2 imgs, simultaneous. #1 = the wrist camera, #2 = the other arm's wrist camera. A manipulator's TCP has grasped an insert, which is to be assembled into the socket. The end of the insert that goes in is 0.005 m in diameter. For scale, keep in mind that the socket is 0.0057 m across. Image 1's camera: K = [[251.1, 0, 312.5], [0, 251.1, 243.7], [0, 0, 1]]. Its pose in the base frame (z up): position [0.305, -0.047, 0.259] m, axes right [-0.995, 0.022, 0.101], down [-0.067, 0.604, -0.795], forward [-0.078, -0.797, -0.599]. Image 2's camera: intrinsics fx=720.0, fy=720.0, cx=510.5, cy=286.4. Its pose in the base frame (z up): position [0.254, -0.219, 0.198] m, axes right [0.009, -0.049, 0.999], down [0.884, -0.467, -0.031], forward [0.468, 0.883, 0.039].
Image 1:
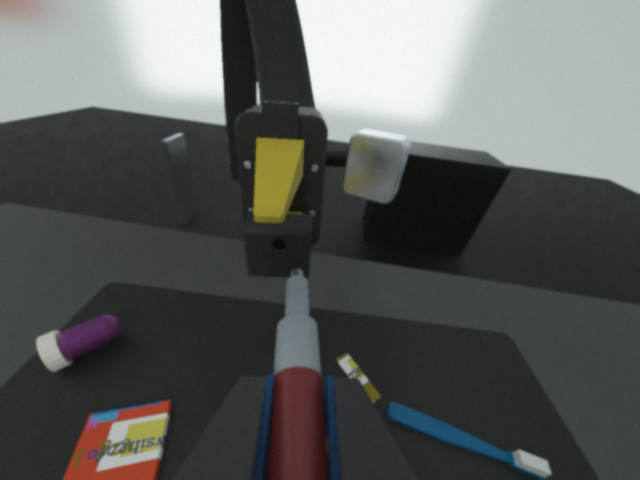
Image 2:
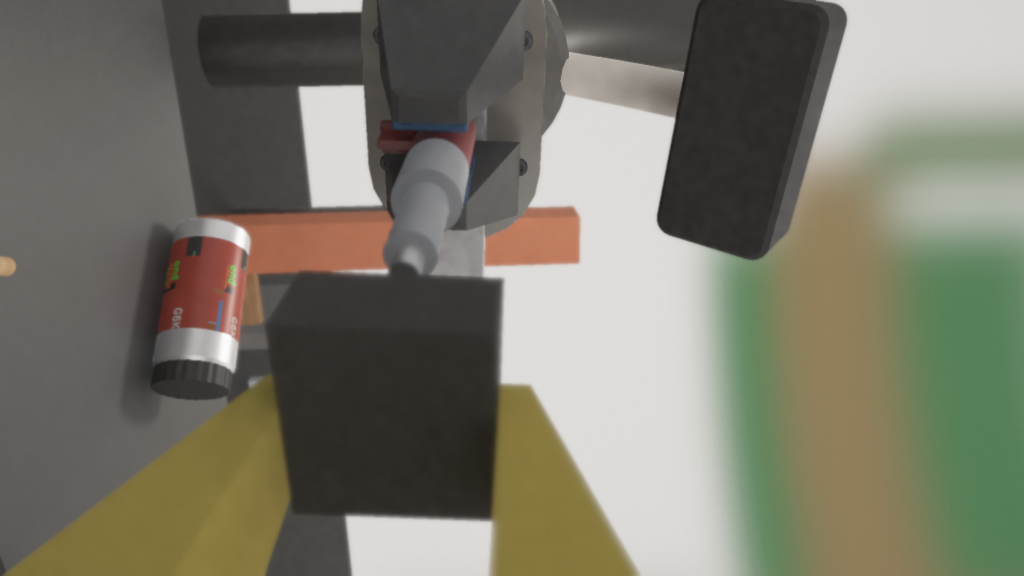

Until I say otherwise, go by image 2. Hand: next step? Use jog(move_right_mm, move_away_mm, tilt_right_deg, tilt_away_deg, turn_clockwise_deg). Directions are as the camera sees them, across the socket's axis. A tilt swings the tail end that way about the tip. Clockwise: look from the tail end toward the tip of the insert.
jog(9.5, 6.3, 1, 2, 0)
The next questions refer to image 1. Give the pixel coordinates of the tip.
(297, 273)
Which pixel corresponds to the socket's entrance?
(278, 244)
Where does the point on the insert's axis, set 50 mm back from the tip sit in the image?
(297, 400)
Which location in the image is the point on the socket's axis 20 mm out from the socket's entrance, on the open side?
(273, 275)
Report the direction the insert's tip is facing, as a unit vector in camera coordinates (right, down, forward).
[-0.06, -0.55, 0.83]
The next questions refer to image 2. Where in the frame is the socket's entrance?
(452, 357)
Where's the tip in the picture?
(404, 275)
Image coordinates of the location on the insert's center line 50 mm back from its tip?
(439, 161)
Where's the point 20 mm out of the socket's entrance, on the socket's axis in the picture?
(462, 291)
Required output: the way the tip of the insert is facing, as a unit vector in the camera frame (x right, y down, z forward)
[-0.02, 0.49, -0.87]
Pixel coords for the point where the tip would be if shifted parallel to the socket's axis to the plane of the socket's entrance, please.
(394, 304)
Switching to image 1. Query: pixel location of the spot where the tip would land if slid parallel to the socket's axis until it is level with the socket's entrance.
(297, 260)
